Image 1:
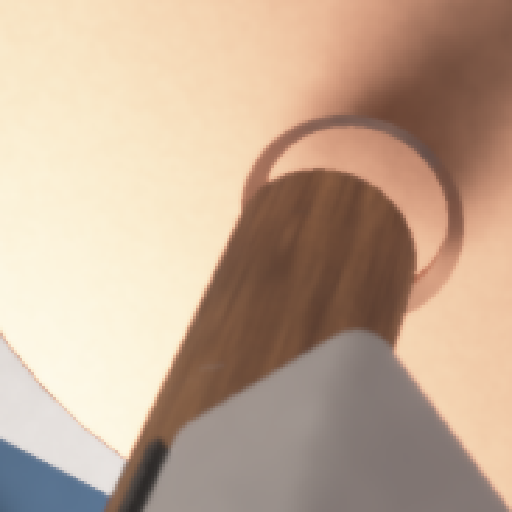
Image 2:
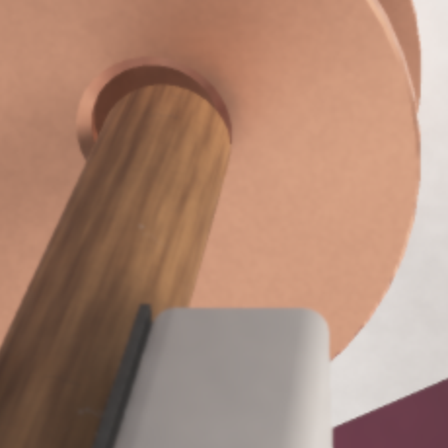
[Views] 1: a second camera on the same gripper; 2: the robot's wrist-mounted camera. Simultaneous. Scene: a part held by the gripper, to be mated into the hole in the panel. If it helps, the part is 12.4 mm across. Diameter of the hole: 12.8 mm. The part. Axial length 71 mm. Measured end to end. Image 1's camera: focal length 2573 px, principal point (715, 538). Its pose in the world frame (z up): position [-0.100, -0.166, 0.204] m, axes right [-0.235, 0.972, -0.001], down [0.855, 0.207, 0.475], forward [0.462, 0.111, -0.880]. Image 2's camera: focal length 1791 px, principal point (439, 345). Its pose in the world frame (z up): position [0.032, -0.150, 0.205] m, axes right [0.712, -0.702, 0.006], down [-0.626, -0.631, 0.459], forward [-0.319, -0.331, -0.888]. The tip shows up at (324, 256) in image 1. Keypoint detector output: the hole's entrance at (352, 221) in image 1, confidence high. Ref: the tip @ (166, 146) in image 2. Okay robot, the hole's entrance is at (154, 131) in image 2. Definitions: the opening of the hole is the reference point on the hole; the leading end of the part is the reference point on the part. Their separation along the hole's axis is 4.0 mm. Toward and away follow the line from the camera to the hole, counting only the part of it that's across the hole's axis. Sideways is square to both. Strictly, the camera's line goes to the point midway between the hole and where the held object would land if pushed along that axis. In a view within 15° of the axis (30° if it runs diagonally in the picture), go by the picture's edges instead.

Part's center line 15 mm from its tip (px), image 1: (291, 345)
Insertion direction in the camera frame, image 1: [0.00, -0.48, 0.88]
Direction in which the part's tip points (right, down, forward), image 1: [0.00, -0.47, 0.88]
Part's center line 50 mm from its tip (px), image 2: (72, 402)
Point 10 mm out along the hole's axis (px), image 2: (139, 169)
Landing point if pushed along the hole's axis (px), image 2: (171, 131)
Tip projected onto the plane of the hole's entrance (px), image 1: (332, 234)
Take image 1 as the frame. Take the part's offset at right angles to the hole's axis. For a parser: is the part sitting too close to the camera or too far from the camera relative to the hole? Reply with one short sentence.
It is too far from the camera.
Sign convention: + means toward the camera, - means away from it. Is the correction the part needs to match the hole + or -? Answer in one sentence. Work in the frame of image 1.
The correction is +.
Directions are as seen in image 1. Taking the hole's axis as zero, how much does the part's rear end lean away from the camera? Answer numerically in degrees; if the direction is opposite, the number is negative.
-1
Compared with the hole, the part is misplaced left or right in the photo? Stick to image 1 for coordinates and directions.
Left
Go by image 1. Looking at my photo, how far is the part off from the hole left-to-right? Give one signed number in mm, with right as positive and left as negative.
-1 mm
